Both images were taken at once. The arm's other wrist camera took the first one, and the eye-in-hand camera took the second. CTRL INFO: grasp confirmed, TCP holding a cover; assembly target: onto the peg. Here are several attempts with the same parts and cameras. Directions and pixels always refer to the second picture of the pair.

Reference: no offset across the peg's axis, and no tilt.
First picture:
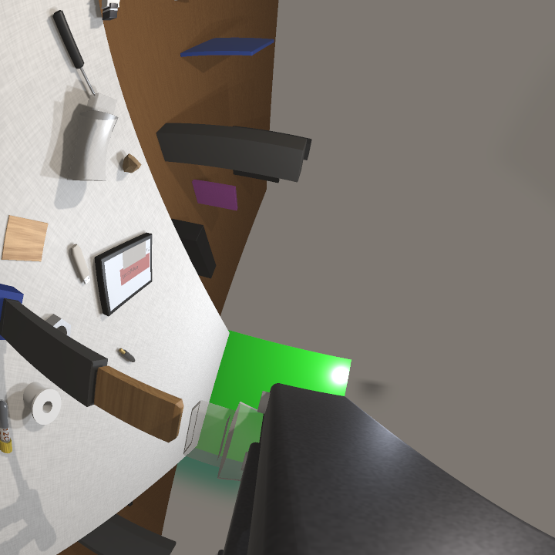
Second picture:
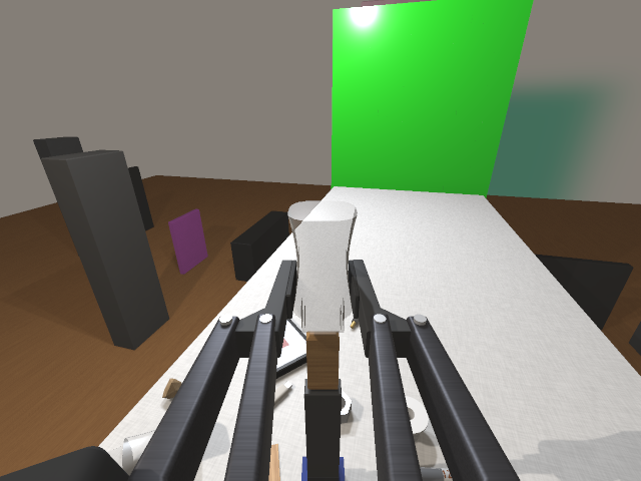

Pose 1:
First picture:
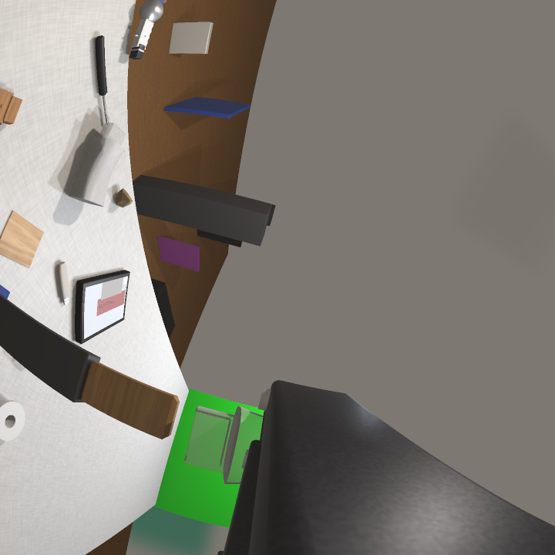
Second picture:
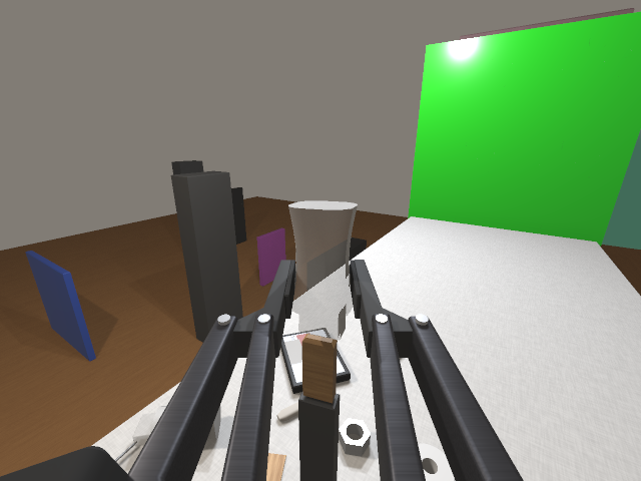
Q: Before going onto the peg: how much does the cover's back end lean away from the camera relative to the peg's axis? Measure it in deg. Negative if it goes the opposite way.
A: 4
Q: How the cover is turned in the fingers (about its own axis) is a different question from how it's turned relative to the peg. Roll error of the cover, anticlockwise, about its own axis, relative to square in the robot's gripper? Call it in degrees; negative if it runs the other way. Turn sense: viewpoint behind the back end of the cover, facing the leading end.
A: -19
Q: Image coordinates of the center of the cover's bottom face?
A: (322,330)
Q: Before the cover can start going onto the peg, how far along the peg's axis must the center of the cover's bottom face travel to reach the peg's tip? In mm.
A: 8.7 mm

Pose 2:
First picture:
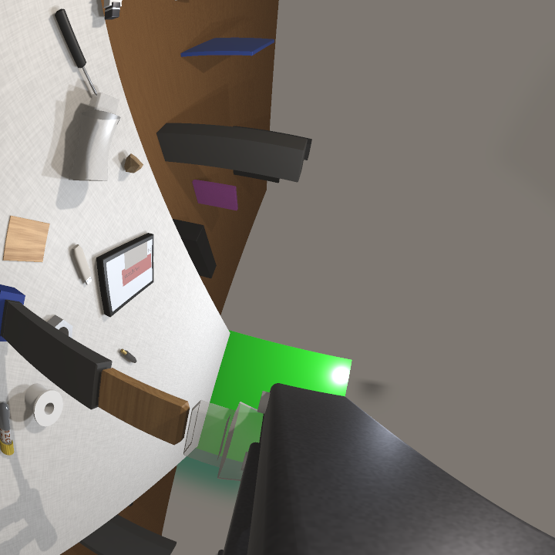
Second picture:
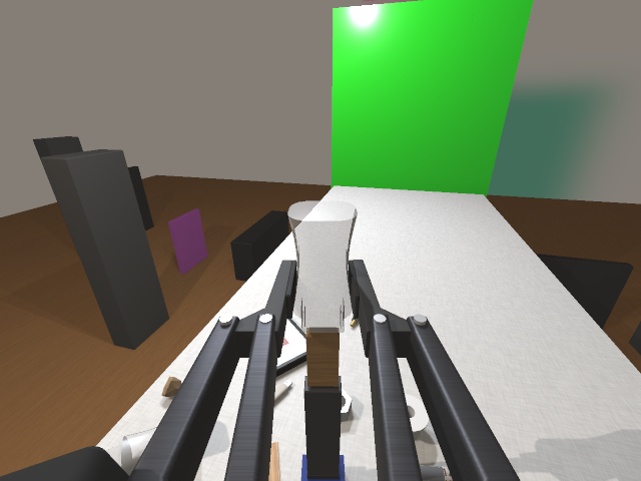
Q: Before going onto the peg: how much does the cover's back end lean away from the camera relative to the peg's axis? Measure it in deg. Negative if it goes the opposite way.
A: 0
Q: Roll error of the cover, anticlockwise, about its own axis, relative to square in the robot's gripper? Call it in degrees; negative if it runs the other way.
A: 0
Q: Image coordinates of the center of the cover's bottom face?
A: (322,325)
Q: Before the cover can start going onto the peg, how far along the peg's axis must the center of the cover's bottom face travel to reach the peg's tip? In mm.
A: 2.9 mm

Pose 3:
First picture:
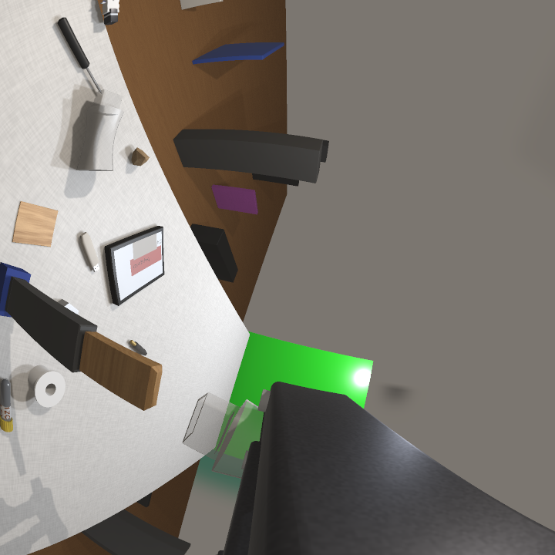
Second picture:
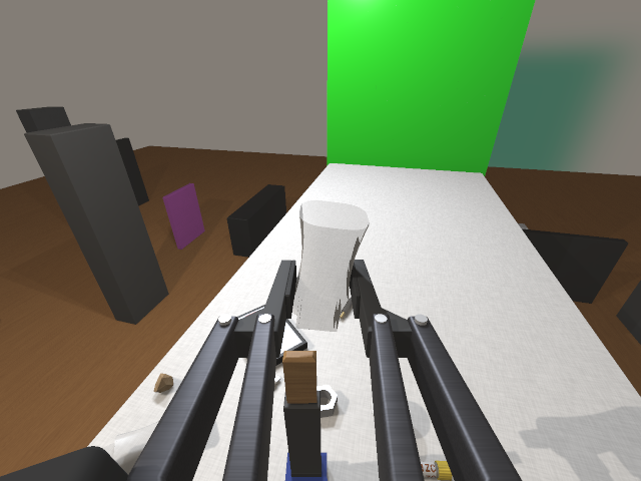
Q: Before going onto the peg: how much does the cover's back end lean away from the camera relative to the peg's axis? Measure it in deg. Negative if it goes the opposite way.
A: 0
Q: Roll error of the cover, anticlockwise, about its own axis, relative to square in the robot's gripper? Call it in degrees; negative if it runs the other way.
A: 0
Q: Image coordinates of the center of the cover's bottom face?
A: (316,322)
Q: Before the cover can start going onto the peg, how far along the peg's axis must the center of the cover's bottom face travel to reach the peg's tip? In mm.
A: 14.7 mm

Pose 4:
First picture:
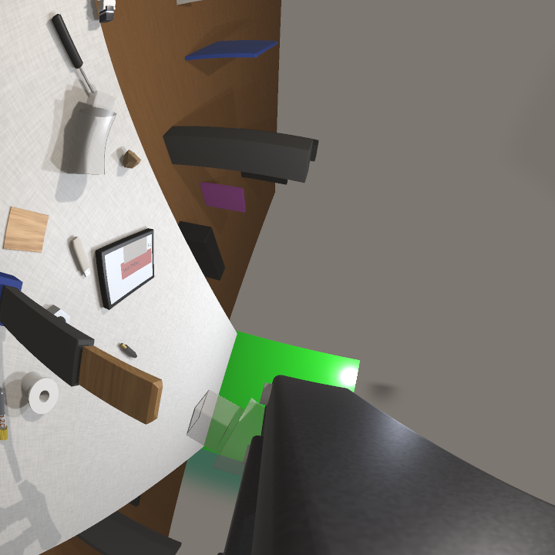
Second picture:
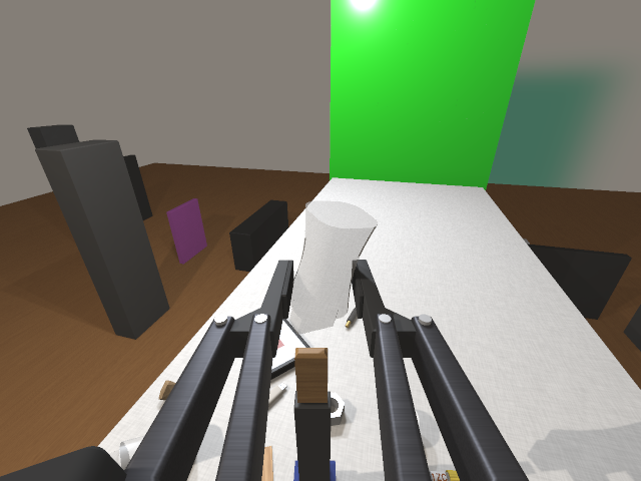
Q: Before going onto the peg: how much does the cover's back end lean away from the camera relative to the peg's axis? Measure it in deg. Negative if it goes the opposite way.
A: -1
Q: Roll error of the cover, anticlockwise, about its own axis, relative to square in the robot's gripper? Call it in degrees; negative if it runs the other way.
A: 29
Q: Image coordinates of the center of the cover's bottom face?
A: (311,323)
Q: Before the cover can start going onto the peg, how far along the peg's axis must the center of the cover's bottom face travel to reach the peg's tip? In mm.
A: 15.3 mm

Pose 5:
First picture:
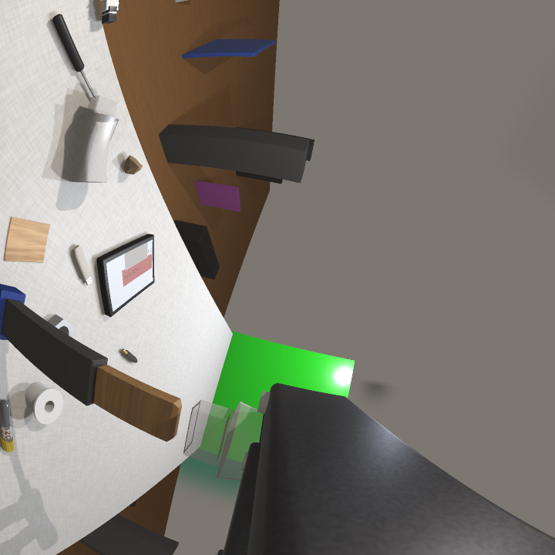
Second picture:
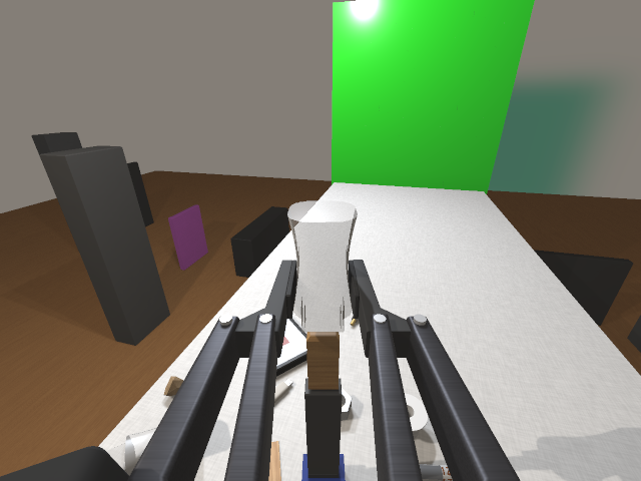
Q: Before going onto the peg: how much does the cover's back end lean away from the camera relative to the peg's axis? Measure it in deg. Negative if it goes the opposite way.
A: 0
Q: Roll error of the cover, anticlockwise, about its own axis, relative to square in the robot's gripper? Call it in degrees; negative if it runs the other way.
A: 0
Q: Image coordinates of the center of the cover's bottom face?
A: (322,325)
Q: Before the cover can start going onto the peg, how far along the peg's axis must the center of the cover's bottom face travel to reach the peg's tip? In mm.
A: 6.5 mm
